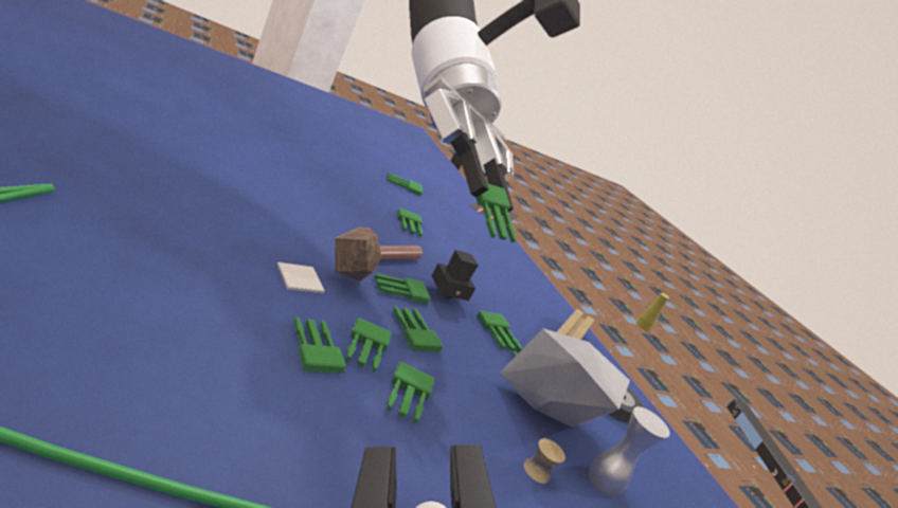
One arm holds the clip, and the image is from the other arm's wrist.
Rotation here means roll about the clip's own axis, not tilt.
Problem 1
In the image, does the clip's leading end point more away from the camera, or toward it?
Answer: Toward
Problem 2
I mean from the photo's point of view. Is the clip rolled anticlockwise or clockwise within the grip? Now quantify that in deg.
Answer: 18 deg anticlockwise
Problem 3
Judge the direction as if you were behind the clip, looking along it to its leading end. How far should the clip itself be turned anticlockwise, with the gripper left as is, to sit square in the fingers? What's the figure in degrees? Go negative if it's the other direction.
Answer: +18
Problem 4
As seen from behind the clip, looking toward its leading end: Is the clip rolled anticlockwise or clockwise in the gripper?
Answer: Clockwise
